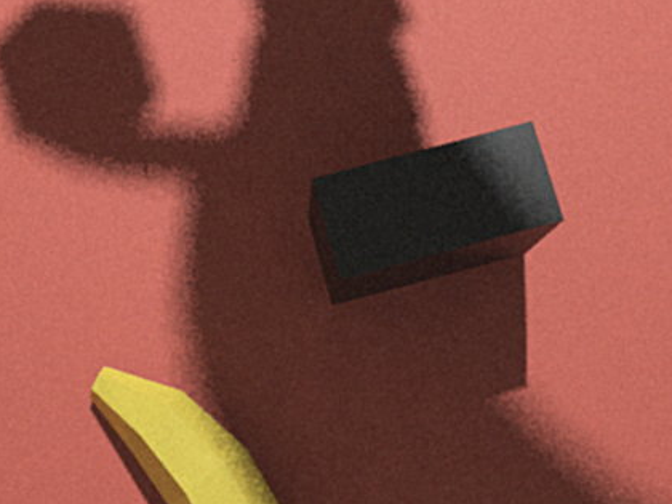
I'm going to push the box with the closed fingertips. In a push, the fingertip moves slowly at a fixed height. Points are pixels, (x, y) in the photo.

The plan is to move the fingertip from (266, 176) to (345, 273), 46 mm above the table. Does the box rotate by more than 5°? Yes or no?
Yes
